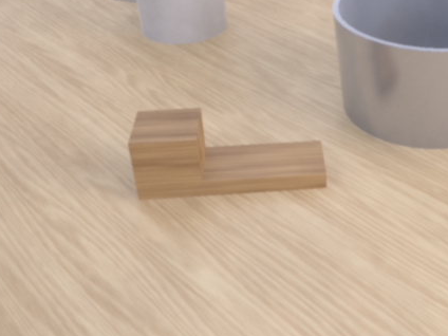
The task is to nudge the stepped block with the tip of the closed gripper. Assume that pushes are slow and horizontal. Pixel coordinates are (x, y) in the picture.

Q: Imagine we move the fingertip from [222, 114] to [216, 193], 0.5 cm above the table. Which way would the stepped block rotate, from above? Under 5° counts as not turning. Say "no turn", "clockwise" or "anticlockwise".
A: clockwise
